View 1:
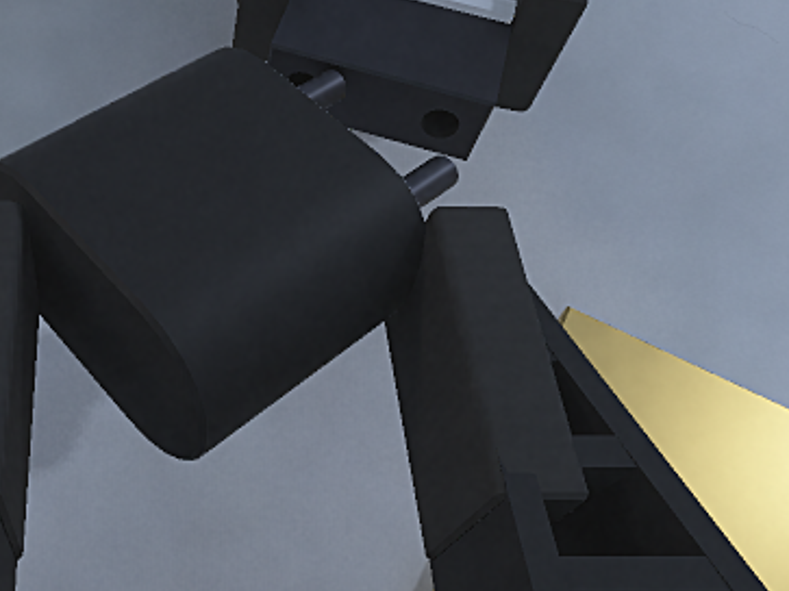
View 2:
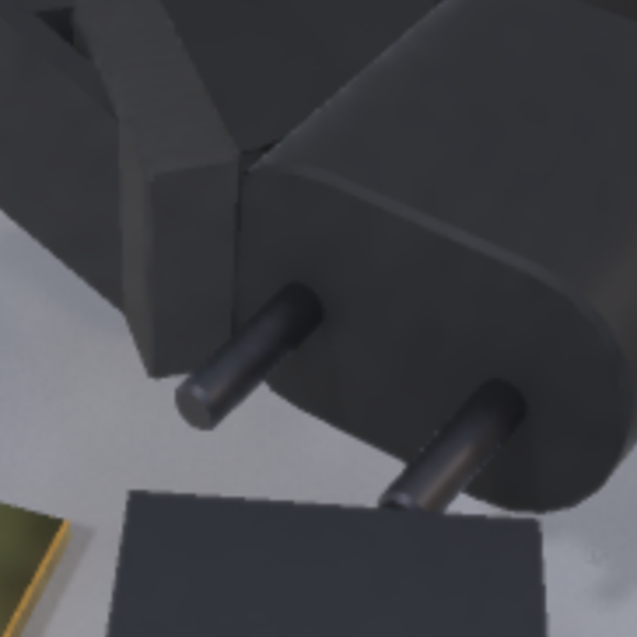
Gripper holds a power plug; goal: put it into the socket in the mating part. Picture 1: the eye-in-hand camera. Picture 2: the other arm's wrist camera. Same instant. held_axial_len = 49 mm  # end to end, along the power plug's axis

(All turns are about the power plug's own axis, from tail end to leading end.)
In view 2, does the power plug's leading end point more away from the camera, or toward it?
toward

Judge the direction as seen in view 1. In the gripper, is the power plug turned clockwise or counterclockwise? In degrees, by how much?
clockwise, 2°

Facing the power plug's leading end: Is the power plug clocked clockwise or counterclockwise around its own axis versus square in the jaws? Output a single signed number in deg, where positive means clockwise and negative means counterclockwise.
-2

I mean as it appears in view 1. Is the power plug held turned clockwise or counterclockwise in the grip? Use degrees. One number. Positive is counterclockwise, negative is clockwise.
-2
